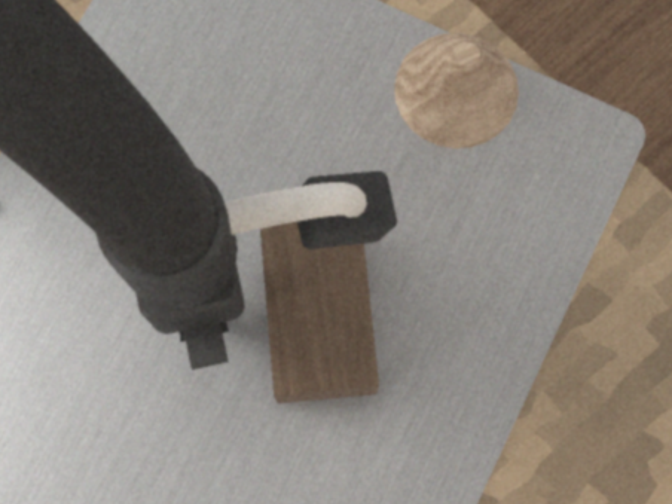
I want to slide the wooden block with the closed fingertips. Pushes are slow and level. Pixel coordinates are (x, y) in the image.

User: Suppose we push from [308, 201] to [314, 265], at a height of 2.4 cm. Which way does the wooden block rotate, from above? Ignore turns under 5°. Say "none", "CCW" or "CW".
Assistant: none
